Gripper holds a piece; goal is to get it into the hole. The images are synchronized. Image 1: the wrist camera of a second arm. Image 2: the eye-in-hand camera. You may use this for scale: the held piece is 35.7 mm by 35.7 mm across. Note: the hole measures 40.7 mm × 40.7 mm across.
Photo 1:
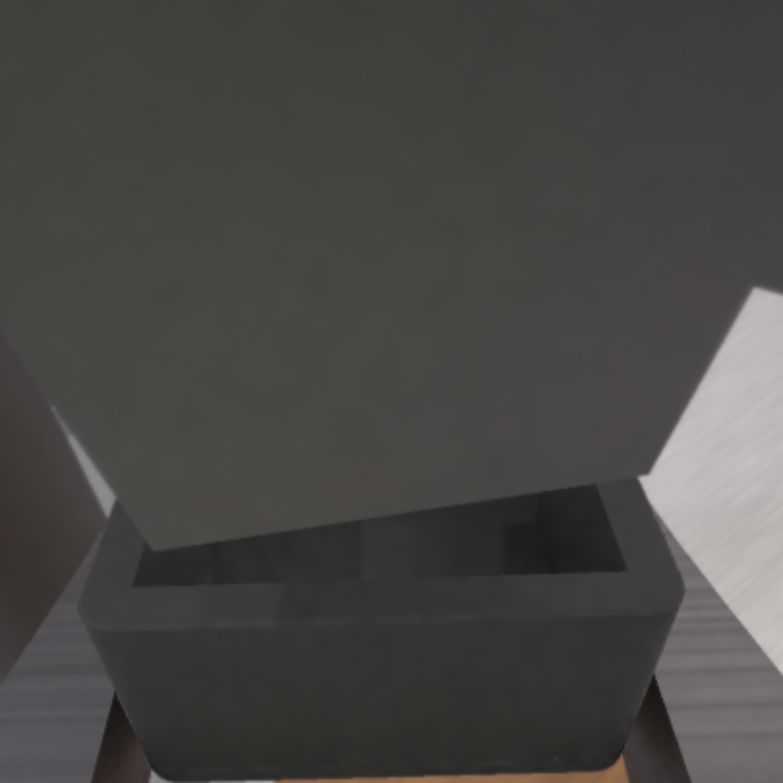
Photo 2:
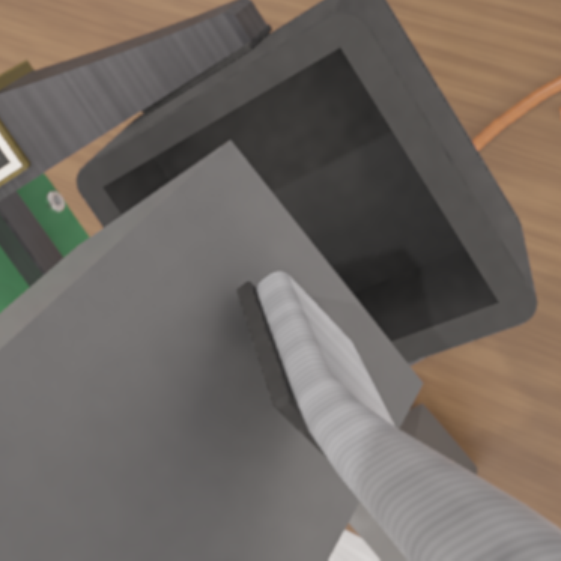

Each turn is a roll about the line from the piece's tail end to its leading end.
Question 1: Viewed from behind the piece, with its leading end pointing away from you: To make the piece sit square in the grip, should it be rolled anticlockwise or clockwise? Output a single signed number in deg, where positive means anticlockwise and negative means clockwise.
2
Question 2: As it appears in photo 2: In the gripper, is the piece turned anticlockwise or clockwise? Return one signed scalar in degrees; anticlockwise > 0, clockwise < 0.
-2
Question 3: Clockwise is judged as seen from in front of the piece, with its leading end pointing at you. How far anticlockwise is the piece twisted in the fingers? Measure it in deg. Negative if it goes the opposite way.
2
